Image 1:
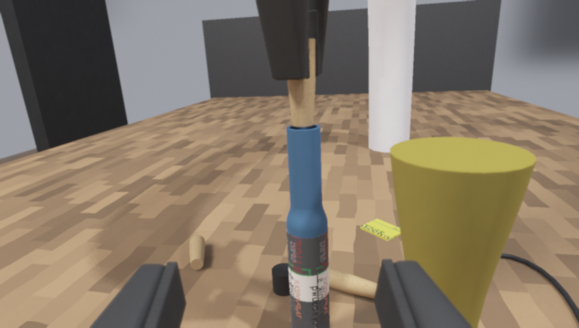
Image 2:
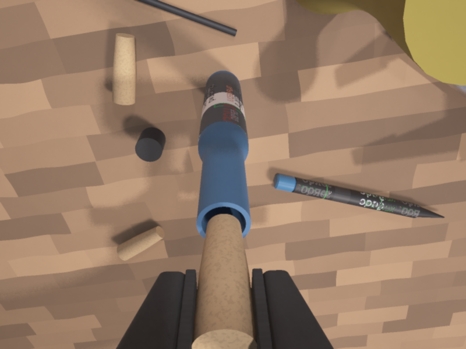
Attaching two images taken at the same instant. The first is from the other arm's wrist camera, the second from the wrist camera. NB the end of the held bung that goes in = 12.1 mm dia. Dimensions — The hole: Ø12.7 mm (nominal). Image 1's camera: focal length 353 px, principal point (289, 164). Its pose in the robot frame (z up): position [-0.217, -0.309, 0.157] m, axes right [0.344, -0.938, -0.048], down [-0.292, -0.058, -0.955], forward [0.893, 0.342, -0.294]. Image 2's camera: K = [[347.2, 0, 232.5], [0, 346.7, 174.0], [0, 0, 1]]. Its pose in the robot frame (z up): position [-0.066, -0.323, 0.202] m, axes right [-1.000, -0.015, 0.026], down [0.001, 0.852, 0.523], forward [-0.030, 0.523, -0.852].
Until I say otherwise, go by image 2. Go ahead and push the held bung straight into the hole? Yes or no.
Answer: Yes. It's lined up and straight, so slide it straight in.
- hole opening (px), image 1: (303, 127)
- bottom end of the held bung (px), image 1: (302, 124)
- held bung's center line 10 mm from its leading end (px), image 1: (302, 102)
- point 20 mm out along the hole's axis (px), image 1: (301, 81)
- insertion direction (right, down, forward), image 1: [0.05, 0.95, 0.29]
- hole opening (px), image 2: (223, 224)
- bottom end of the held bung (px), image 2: (223, 227)
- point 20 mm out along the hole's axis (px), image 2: (224, 279)
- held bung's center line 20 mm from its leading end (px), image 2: (224, 283)
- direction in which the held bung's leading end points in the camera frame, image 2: [-0.03, -0.52, 0.85]
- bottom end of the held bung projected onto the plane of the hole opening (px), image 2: (223, 224)
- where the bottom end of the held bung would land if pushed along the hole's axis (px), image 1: (303, 127)
